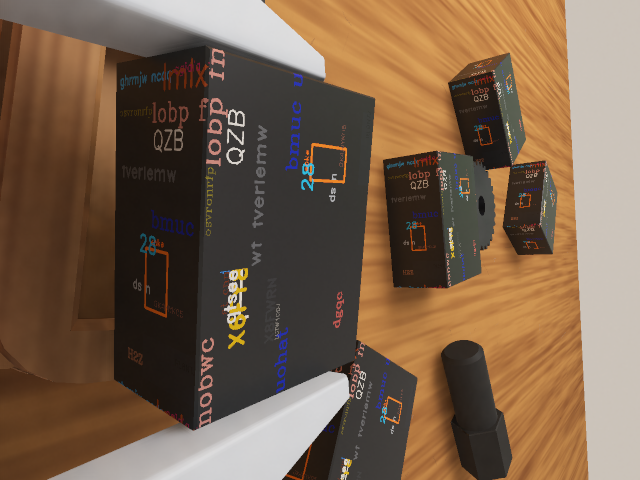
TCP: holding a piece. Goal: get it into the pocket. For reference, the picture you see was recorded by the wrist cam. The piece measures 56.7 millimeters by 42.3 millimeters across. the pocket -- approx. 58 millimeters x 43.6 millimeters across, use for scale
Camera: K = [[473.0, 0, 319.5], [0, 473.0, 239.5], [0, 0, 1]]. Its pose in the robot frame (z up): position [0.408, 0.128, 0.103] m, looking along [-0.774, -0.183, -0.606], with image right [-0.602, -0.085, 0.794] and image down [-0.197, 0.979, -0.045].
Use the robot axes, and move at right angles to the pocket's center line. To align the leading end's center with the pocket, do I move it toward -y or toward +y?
-y
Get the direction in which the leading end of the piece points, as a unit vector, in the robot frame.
[0.00, -0.18, -0.98]
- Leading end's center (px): (210, 224)
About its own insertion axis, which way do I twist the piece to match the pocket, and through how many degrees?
Clockwise, through 11 degrees.
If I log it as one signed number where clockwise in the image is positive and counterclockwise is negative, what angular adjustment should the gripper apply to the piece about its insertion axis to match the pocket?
11°
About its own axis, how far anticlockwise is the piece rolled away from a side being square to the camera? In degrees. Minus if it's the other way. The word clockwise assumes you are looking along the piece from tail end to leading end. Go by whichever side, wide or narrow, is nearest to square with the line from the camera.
10
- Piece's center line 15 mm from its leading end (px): (258, 232)
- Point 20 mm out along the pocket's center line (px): (254, 178)
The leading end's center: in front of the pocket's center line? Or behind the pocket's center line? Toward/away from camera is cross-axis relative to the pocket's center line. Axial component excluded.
In front
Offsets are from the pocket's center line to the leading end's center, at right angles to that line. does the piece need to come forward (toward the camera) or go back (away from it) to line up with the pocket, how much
back, 3 mm
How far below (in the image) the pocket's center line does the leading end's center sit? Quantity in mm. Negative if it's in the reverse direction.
8
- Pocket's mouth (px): (192, 189)
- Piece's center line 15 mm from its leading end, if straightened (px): (260, 219)
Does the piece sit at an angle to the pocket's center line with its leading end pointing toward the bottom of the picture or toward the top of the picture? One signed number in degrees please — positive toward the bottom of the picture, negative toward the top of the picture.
-10
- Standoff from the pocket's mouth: 8 mm
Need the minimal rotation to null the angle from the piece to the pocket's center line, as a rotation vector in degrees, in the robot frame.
[11, 0, 0]
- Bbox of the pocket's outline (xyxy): [82, 24, 266, 319]
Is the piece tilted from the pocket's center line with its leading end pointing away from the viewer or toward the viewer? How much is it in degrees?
4° away
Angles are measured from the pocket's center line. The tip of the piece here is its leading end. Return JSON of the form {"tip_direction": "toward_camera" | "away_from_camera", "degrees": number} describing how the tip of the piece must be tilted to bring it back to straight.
{"tip_direction": "toward_camera", "degrees": 4}
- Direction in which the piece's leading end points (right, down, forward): [-0.77, -0.13, 0.63]
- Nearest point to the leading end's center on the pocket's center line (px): (215, 185)
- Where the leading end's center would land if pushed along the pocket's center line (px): (187, 226)
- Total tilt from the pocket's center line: 11°
